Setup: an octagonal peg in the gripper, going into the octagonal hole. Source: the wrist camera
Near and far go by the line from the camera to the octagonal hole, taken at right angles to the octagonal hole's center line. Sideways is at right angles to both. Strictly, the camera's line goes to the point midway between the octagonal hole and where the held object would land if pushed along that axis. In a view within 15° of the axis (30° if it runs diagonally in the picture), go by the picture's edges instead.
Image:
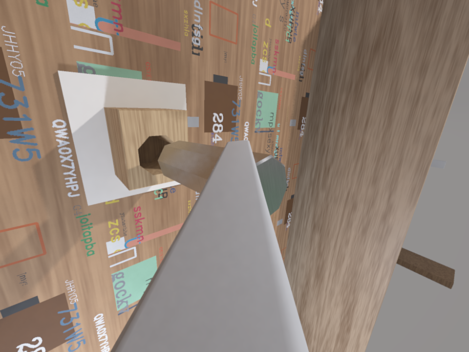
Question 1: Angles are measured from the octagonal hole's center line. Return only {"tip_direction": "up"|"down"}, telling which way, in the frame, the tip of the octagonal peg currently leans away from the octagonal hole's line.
{"tip_direction": "down"}
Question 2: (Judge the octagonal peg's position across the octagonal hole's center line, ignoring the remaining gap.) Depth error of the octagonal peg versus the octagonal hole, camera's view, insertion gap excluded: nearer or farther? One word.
farther
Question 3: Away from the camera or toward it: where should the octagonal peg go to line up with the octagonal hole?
Toward it
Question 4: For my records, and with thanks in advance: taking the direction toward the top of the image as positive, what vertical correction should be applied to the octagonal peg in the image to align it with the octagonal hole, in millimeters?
-3.3 mm
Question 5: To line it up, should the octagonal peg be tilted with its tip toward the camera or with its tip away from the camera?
Tilt it 2° with its tip toward the camera.
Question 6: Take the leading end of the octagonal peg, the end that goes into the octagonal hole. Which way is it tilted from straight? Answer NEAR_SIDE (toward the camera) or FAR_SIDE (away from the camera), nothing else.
FAR_SIDE
